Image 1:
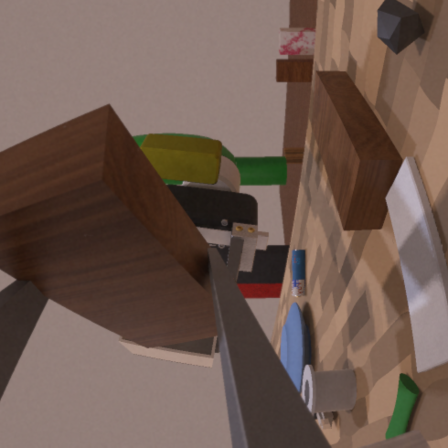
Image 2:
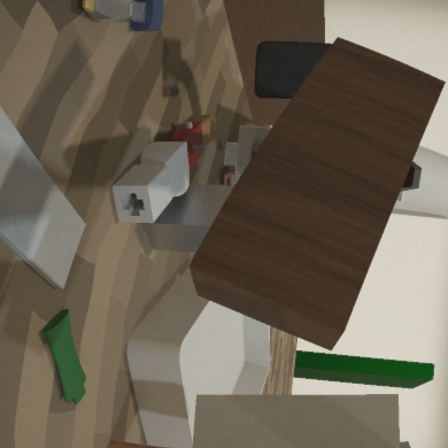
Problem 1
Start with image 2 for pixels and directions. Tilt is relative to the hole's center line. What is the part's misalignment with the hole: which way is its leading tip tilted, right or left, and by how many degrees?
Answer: Left, 19 degrees
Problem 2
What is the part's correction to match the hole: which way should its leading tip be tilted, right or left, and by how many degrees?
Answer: Right, 19 degrees
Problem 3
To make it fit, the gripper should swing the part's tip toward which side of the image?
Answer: Right
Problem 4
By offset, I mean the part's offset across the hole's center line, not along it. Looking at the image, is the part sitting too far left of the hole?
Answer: Yes
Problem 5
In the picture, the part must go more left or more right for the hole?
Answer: More right
